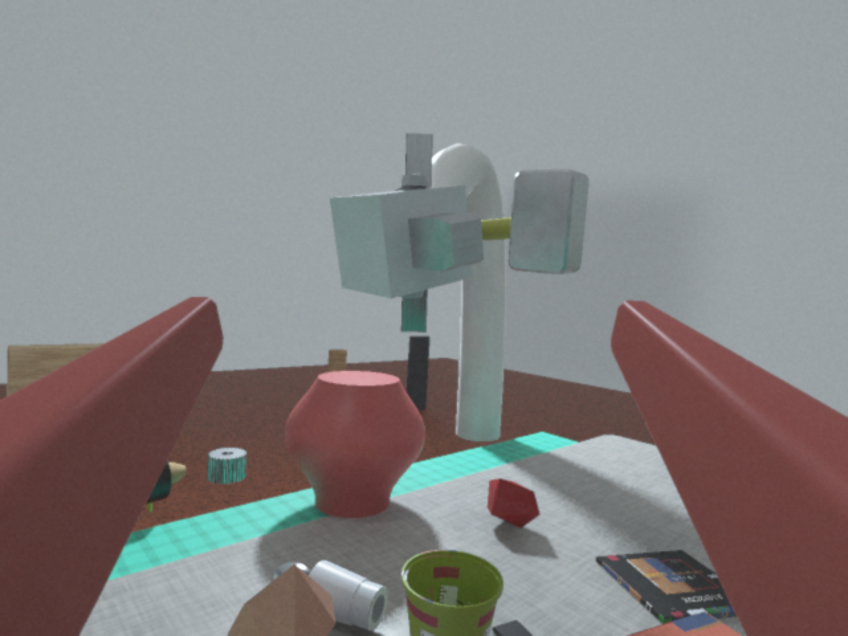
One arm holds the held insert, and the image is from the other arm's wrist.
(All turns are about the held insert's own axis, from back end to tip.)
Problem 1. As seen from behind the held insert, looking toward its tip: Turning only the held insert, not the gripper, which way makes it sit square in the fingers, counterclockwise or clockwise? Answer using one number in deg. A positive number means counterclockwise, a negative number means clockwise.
9
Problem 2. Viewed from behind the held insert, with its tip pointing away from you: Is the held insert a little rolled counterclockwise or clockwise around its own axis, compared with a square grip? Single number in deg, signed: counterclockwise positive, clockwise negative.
-9
